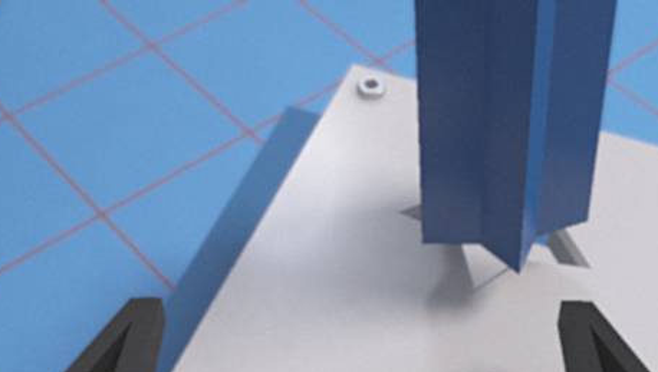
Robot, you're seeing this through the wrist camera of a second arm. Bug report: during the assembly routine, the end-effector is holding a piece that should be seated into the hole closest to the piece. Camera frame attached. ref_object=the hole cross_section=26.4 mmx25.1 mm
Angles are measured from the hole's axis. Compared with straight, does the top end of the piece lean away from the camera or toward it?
away
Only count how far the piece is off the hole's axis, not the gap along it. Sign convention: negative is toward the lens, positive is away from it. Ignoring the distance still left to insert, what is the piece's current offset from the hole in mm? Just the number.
-5.0
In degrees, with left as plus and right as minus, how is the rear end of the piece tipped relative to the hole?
+6.4°
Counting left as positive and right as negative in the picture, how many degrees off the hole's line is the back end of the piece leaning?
6.4°
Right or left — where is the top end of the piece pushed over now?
It is pushed over to the left.
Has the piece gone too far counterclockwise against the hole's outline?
Yes
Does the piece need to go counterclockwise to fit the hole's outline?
No
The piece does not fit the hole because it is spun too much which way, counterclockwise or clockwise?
counterclockwise
